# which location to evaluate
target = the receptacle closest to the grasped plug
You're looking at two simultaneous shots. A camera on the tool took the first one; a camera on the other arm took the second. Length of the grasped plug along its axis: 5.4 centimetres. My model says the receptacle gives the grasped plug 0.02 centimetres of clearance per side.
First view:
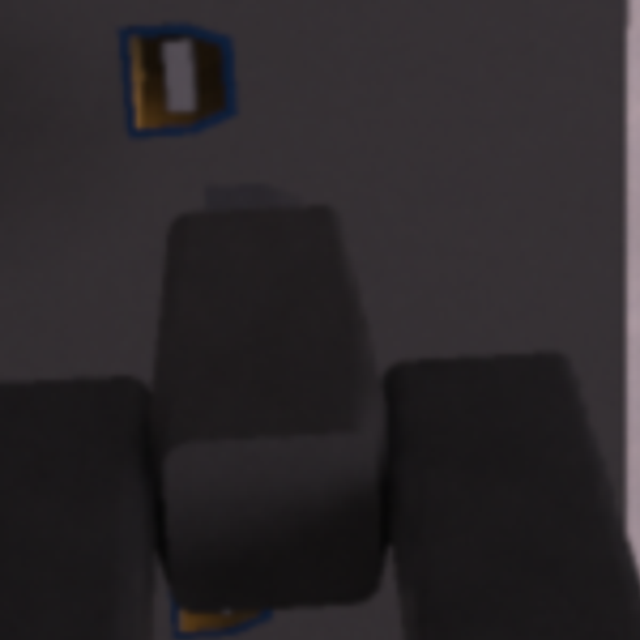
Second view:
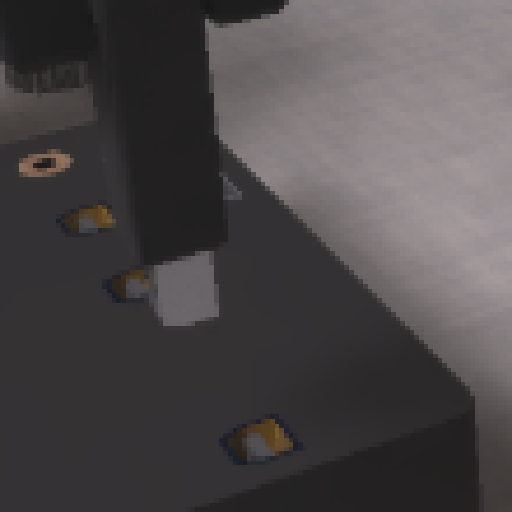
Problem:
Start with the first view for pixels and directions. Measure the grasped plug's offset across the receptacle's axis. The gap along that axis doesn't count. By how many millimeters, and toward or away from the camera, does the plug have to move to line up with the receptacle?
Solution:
3.6 mm toward the camera.

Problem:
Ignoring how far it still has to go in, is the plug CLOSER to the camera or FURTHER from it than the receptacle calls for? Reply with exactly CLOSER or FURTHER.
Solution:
FURTHER

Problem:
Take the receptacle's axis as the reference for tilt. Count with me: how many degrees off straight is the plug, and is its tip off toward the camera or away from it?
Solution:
11.4 degrees, away from the camera.

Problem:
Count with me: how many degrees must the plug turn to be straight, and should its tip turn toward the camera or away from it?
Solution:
11.4 degrees, toward the camera.

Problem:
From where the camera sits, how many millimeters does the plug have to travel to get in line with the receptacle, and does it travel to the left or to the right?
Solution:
6.2 mm, to the left

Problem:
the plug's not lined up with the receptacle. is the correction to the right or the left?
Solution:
to the left
